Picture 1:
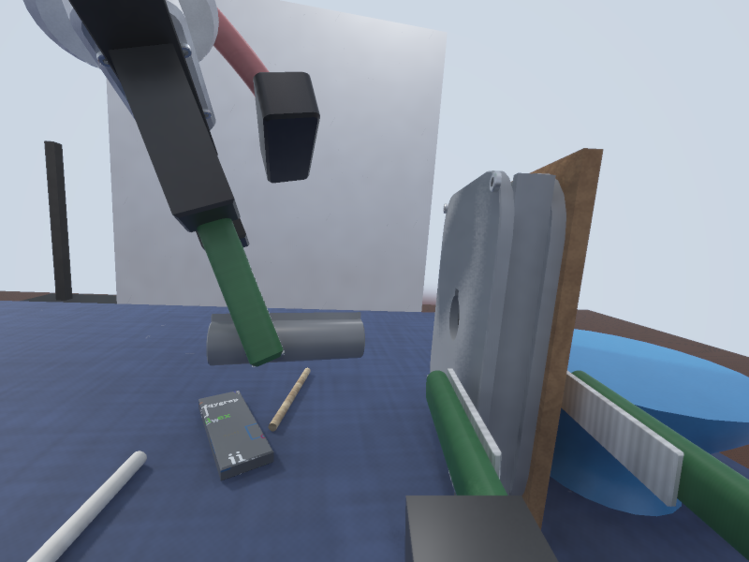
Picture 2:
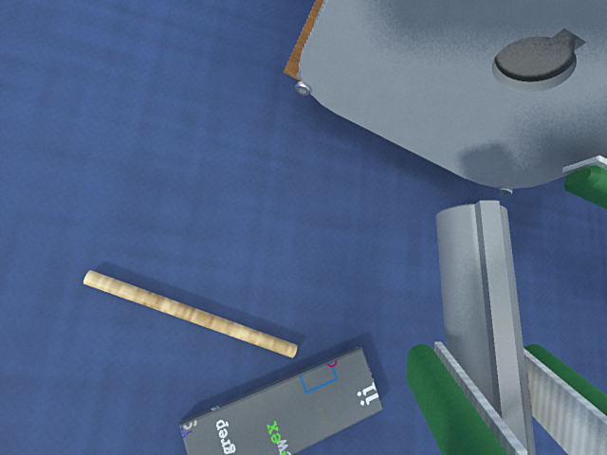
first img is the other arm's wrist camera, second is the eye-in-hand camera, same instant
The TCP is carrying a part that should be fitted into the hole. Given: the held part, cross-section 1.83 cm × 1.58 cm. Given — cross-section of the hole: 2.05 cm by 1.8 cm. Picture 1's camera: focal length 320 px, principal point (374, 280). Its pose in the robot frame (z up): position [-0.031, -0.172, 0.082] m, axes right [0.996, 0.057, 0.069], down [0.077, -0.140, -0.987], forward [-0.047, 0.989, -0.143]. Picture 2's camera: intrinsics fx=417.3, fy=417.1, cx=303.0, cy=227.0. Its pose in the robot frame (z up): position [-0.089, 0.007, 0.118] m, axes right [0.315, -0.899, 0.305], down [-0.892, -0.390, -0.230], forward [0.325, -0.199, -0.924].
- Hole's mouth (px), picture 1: (454, 317)
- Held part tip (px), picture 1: (360, 338)
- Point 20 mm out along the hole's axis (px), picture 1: (403, 313)
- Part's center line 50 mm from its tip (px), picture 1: (226, 342)
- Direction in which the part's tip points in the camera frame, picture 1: [0.96, 0.02, 0.28]
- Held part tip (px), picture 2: (470, 212)
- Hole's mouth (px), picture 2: (532, 66)
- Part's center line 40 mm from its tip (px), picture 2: (487, 390)
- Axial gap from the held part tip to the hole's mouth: 36.6 mm
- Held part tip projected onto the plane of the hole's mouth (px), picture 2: (495, 91)
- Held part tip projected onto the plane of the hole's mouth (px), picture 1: (450, 345)
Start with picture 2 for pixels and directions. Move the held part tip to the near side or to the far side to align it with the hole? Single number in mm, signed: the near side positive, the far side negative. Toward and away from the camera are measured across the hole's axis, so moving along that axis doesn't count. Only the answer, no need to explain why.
9.2
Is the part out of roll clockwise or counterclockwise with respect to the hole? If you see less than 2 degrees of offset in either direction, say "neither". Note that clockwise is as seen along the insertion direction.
Counterclockwise
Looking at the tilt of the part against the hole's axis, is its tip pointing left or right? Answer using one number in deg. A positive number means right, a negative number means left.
-15.2
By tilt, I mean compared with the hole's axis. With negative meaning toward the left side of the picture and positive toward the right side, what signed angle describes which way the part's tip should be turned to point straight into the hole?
+15.2°
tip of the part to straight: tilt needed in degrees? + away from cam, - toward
+12.3°
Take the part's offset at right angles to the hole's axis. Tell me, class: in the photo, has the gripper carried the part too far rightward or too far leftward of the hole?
It has carried it too far leftward.
